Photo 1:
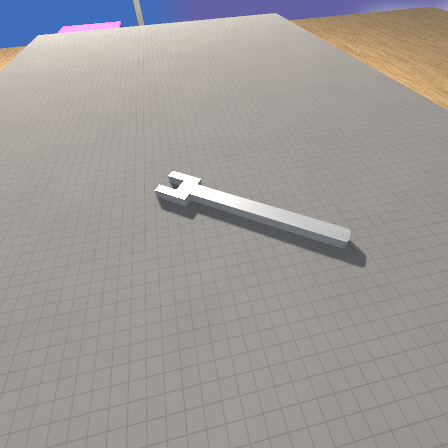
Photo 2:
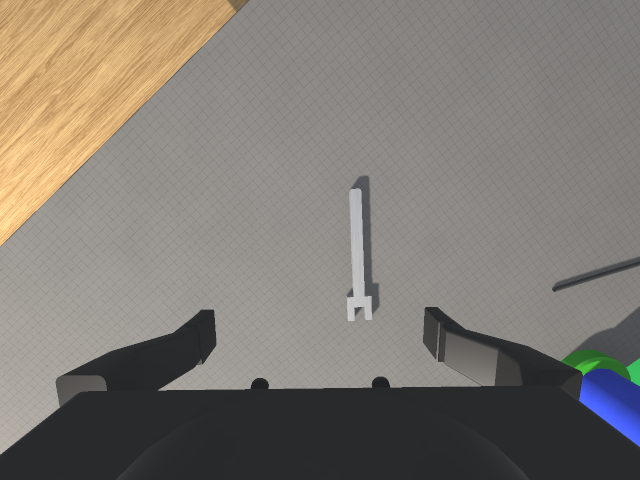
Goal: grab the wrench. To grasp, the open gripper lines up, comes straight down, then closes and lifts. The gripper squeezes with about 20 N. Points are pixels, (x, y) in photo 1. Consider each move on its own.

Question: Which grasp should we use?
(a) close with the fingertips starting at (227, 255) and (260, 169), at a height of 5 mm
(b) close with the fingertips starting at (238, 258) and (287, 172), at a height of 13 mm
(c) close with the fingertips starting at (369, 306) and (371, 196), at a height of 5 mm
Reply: (a)

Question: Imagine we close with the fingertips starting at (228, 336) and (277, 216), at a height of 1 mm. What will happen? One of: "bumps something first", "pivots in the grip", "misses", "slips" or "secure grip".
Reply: bumps something first

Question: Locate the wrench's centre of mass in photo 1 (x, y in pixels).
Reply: (237, 205)

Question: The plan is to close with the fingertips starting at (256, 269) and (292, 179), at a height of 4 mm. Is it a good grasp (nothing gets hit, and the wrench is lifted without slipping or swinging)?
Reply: Yes

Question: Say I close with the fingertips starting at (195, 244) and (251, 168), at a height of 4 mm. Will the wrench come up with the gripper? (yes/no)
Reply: yes

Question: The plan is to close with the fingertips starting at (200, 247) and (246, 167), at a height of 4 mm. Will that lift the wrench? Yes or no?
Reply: Yes

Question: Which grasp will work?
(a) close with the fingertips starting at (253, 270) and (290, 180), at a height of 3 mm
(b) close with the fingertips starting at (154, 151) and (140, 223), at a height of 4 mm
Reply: (a)
